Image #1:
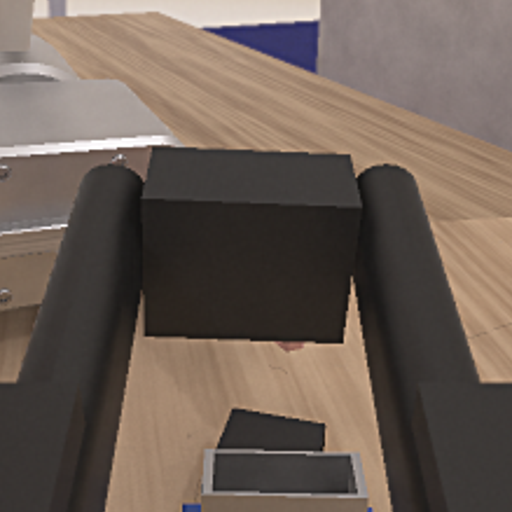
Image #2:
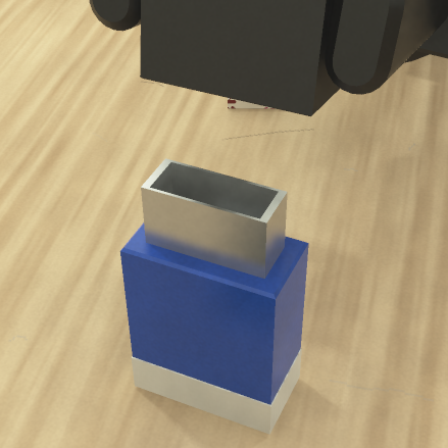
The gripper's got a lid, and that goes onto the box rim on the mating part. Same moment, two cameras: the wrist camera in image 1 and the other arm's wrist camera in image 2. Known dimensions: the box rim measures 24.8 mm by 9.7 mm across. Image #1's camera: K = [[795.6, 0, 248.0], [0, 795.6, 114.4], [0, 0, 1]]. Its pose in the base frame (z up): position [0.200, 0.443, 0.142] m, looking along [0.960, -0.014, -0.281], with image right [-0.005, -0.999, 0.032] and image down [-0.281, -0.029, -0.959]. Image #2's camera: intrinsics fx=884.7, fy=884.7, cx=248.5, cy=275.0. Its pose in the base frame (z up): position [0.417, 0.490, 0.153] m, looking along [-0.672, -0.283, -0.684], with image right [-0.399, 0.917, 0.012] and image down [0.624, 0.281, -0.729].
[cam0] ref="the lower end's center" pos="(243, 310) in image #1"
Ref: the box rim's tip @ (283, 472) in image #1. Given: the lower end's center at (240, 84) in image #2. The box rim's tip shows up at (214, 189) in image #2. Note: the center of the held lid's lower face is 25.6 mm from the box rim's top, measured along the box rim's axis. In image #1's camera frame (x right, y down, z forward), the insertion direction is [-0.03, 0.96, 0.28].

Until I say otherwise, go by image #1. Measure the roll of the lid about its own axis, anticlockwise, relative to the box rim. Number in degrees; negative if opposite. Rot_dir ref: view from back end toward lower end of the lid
0
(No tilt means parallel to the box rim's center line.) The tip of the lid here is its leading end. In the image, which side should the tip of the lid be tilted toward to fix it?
Right
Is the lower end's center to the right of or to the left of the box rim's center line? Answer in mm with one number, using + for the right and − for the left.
-7.1
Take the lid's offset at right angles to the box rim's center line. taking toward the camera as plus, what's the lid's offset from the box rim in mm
-3.7 mm
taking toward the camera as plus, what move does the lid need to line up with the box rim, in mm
+3.7 mm
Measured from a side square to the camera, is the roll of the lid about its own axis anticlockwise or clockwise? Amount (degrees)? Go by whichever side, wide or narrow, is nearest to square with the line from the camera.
2 degrees anticlockwise
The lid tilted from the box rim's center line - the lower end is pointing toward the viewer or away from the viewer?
Away
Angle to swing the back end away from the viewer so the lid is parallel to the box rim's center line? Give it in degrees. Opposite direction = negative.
12
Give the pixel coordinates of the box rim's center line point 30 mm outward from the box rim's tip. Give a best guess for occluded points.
(293, 298)
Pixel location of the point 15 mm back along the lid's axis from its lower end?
(248, 228)
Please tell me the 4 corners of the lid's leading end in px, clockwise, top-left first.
(153, 277), (333, 284), (342, 345), (143, 338)
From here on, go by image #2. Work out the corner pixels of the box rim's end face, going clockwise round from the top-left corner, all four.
(165, 158), (287, 191), (266, 223), (140, 187)
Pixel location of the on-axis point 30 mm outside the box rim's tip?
(211, 38)
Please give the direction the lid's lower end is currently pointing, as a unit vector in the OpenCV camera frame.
[-0.08, 0.85, 0.53]
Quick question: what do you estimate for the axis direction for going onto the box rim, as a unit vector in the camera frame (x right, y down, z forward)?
[-0.01, 0.73, 0.68]
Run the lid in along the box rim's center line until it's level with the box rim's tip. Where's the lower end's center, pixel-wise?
(239, 212)
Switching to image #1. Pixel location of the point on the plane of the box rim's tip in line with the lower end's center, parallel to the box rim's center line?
(238, 453)
